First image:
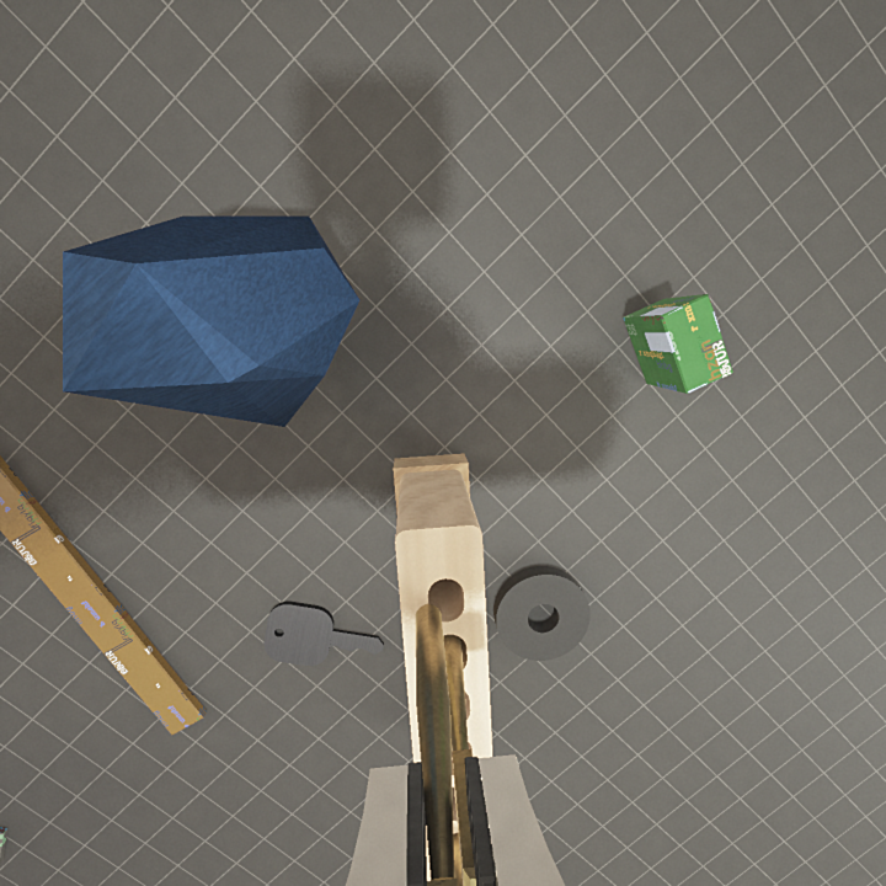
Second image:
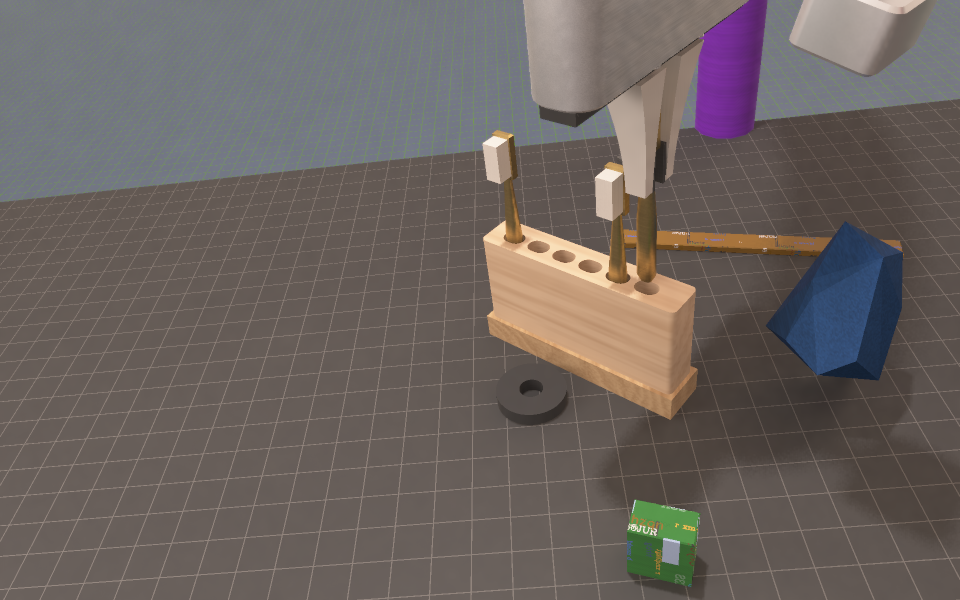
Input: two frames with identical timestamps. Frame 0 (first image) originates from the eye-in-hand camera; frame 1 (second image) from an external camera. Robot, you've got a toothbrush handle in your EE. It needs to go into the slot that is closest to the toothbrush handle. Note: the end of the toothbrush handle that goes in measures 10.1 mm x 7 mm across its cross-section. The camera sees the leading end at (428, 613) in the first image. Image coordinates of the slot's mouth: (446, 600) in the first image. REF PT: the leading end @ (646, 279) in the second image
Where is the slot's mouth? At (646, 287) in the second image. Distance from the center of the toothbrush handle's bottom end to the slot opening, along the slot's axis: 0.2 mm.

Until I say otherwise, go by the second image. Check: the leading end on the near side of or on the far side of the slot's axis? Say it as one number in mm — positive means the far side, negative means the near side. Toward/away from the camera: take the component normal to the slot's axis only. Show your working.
The second image: leading end at (646, 279), slot at (646, 287)
The first image: leading end at (428, 613), slot at (446, 600)
Let g be the gap along the axis, d the offset away from the second image's camera, and s the offset to the right in the second image
s ≈ -0.3 mm
In the second image it looks 4.0 mm out along the axis: 0.78 g + 0.63 d = 4.0
In the first image it looks -5.4 mm across the axis (right is positive): -0.89 d - 0.46 s = -5.4
Solving: g = 0.1 mm, d = 6.2 mm
Answer: 6.2

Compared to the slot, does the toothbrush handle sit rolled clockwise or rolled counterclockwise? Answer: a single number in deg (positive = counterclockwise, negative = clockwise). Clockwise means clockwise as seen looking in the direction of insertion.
0

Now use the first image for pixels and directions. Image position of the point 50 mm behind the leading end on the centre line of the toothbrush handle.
(436, 762)

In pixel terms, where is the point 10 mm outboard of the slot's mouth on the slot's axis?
(448, 620)

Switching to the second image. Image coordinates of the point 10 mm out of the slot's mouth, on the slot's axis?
(647, 271)

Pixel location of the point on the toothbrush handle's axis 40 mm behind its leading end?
(646, 212)

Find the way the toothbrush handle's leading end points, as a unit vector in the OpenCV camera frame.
[0.12, 0.77, 0.62]

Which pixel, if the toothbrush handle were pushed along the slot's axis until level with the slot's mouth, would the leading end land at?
(646, 279)

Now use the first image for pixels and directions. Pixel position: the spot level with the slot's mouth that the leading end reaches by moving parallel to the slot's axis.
(428, 613)

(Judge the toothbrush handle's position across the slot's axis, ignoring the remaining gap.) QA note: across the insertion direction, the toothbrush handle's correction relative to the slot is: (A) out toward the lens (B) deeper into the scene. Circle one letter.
A

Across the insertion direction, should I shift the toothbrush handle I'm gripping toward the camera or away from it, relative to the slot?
I should shift it toward the camera.
